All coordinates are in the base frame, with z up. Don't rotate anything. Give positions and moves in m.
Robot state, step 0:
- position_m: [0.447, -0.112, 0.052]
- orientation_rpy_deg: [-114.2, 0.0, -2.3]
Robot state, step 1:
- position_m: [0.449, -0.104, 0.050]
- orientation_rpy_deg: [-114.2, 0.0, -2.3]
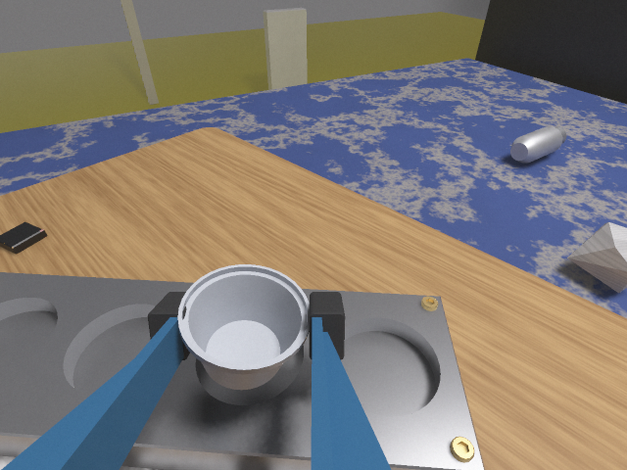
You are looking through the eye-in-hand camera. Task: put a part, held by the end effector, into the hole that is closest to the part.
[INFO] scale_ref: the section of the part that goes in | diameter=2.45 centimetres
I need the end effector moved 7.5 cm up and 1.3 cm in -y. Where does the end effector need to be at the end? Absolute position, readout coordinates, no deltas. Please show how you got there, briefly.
Now at [0.449, -0.104, 0.050]
Move by [0.000, -0.013, 0.075]
x: 0.449 + 0.000 = 0.449
y: -0.104 - 0.013 = -0.117
z: 0.050 + 0.075 = 0.125
So: [0.449, -0.117, 0.125]

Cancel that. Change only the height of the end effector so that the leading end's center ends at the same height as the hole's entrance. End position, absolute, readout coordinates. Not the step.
[0.449, -0.104, 0.038]

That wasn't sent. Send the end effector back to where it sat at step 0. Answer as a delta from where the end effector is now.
[-0.002, -0.008, 0.002]

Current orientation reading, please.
[-114.2, 0.0, -2.3]
